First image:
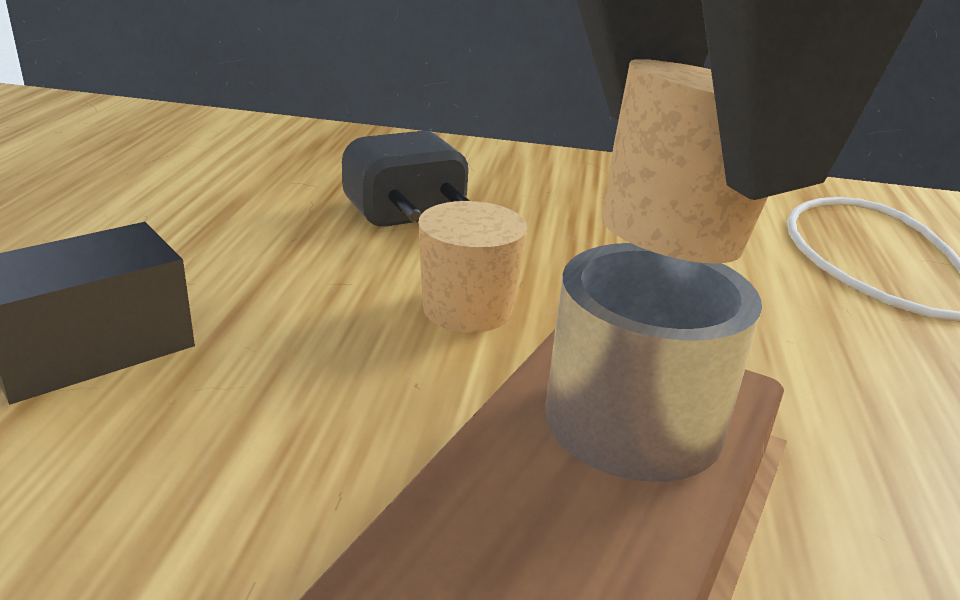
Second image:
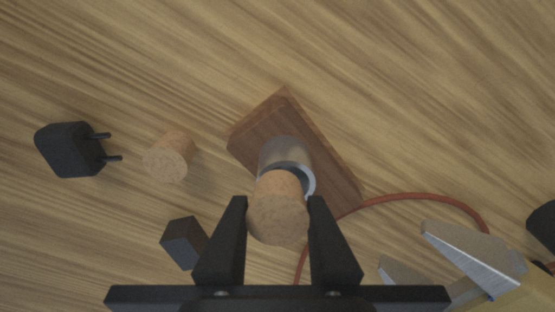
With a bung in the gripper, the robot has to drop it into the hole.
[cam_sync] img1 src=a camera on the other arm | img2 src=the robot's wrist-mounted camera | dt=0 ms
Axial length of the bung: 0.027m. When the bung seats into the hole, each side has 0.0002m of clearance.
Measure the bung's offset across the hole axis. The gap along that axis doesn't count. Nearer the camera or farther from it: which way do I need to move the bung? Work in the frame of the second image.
Farther from it.
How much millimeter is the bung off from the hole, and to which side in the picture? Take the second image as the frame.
4.2 mm to the left
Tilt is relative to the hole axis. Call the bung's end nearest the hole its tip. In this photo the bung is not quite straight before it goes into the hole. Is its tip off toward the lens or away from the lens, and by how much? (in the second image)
Away from the lens, 8°
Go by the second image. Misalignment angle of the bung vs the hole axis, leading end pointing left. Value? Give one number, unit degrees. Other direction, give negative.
-1
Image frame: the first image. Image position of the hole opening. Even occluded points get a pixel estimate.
(660, 286)
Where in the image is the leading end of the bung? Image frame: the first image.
(671, 233)
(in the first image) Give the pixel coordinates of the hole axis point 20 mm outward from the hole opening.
(681, 181)
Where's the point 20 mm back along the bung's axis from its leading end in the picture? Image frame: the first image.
(704, 124)
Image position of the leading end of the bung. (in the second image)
(278, 189)
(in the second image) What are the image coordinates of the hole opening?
(285, 185)
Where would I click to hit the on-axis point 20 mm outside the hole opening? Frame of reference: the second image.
(287, 209)
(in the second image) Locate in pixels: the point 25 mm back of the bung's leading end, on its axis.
(277, 218)
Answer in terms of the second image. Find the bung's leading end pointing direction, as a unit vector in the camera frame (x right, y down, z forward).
[0.03, -0.41, 0.91]
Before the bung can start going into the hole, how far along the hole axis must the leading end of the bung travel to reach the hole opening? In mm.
8.1 mm
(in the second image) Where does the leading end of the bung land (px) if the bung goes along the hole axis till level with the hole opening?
(278, 180)
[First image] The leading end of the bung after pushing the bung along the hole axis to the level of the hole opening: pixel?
(663, 273)
